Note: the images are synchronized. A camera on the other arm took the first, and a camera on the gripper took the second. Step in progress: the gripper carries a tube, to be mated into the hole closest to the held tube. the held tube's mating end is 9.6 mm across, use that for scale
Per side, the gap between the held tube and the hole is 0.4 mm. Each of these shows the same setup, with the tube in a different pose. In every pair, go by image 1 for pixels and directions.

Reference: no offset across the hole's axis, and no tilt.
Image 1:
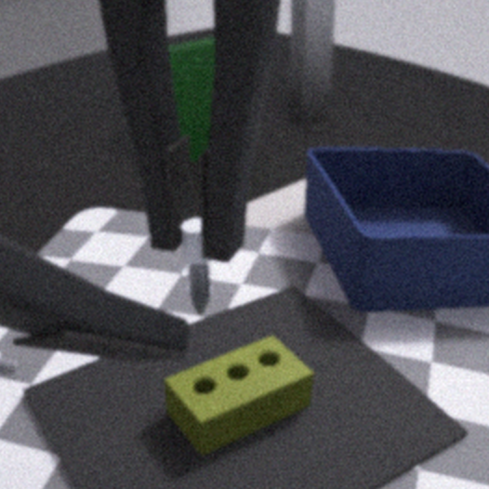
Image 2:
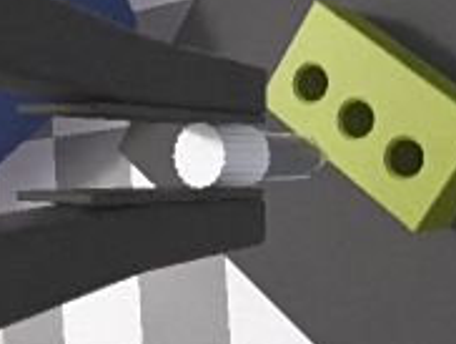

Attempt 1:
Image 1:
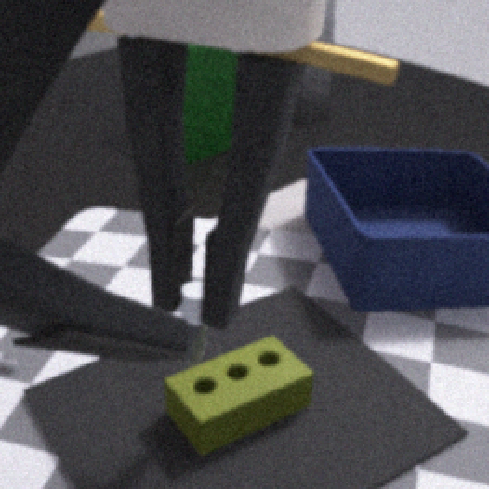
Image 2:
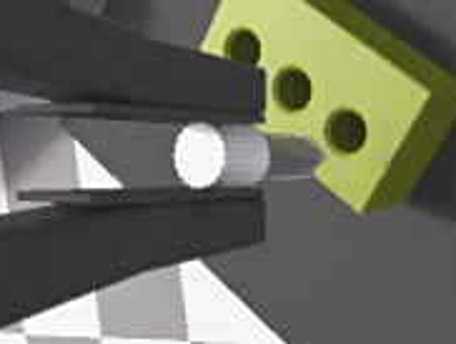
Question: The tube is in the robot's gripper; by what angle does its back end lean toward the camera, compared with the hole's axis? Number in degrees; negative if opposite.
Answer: 4

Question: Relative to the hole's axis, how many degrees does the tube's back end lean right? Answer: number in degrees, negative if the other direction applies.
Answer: 5

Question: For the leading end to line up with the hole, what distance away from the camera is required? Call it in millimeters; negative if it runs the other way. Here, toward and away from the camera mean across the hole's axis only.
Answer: -1.5

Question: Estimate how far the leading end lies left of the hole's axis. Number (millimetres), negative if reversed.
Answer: 4.6

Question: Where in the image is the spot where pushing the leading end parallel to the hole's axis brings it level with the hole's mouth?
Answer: (194, 383)

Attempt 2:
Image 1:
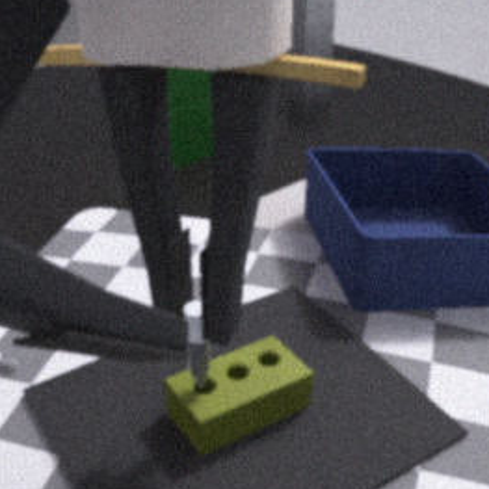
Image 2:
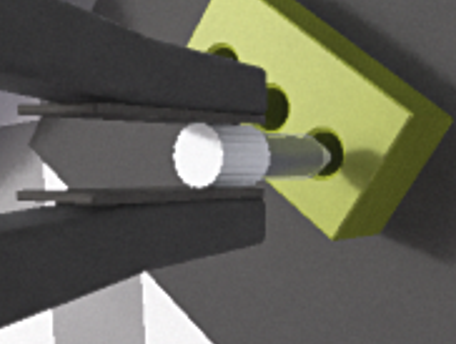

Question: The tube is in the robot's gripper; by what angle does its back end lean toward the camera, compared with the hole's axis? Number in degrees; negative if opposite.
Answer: -1

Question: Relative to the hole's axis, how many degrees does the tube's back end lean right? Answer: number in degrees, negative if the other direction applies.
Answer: 1

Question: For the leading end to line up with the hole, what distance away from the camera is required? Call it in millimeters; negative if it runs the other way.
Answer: 1.7

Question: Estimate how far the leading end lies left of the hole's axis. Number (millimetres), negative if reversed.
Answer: 1.7

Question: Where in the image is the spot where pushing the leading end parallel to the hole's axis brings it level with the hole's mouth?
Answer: (200, 387)

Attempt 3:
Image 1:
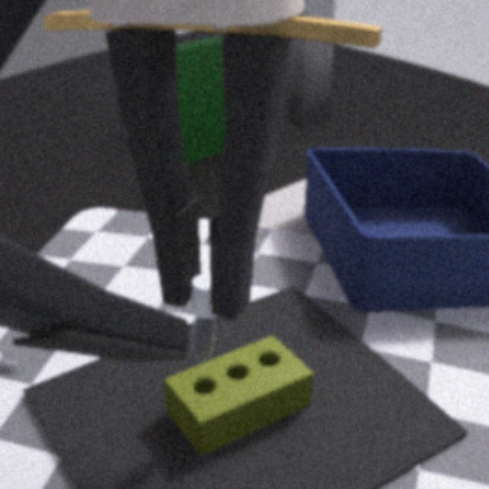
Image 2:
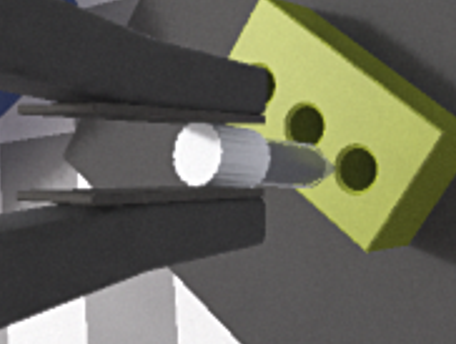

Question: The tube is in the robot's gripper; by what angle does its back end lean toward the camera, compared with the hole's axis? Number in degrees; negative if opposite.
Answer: -1

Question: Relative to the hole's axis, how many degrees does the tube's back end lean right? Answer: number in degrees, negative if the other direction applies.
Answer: 5

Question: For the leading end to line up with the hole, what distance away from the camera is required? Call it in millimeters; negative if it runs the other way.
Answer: 1.7

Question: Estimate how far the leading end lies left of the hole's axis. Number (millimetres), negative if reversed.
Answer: 0.7

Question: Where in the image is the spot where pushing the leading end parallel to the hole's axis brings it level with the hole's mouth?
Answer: (202, 387)

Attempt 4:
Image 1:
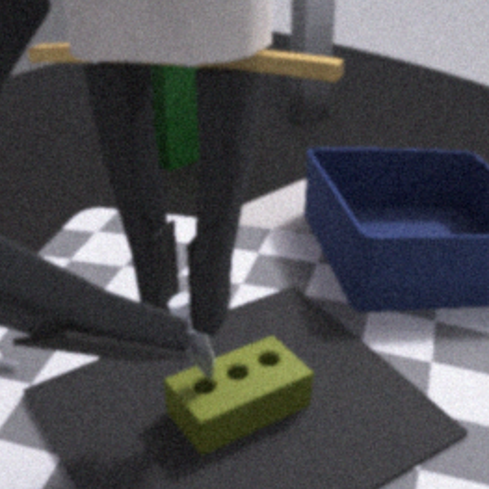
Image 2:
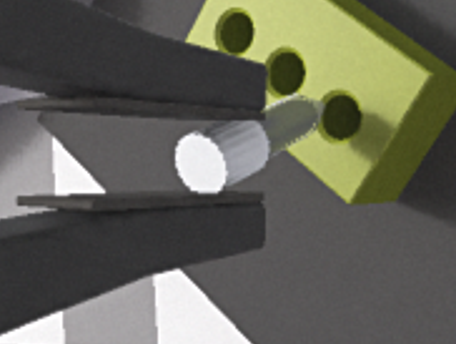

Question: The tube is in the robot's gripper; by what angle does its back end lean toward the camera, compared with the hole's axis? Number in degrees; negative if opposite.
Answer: -8

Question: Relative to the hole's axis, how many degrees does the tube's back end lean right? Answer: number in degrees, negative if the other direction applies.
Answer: -16

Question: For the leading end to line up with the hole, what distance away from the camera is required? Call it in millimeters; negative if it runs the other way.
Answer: -1.9

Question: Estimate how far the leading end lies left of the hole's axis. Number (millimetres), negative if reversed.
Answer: -3.5

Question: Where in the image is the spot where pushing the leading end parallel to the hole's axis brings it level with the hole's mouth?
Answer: (211, 382)
